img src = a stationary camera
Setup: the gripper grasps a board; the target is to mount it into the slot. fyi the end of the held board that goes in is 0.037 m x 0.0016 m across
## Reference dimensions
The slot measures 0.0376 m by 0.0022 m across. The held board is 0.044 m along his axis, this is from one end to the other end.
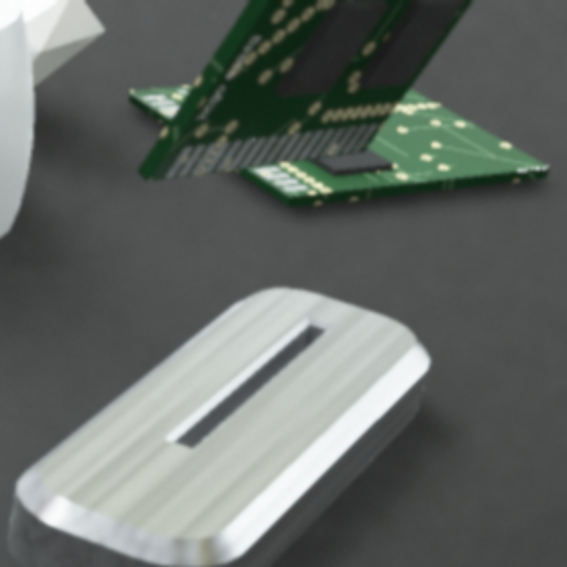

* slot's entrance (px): (254, 379)
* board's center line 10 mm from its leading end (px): (312, 80)
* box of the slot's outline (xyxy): [171, 319, 328, 446]
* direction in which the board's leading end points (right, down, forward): [-0.44, 0.70, 0.57]
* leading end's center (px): (255, 162)

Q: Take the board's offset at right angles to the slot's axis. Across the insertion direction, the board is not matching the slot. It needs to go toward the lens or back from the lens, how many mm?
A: Back from the lens, 11.2 mm.

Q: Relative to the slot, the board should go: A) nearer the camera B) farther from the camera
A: B

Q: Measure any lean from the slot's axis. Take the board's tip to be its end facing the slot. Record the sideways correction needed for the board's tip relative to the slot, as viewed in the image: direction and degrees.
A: Right, 21°

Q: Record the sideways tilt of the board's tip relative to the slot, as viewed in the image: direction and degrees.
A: Left, 21°
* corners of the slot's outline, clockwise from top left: (171, 438), (310, 319), (328, 325), (191, 446)

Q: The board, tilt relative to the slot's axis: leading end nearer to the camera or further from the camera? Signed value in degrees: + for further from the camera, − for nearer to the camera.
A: 5

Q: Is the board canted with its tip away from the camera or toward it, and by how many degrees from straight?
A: Tip away from the camera, 5°
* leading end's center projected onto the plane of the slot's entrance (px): (202, 416)
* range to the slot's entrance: 27.5 cm

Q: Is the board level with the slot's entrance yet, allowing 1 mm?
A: no

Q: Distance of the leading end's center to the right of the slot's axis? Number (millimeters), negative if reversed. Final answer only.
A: -4.4

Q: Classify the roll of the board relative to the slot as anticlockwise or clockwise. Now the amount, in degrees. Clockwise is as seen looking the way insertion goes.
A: 15° clockwise
